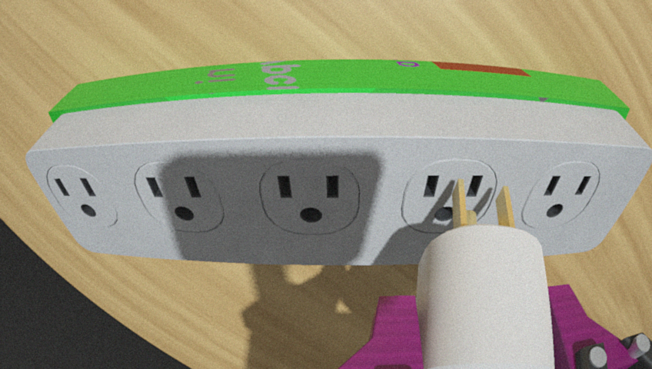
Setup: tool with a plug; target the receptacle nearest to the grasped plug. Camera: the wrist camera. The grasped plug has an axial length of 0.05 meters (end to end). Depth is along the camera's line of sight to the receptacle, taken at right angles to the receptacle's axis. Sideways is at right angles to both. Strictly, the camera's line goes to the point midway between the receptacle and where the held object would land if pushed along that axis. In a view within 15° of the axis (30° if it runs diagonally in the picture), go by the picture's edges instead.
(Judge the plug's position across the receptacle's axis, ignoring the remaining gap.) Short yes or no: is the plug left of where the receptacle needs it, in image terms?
No

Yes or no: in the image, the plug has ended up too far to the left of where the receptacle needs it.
No

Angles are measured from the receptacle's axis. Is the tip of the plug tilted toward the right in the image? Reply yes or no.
yes

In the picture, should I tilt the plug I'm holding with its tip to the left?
Yes
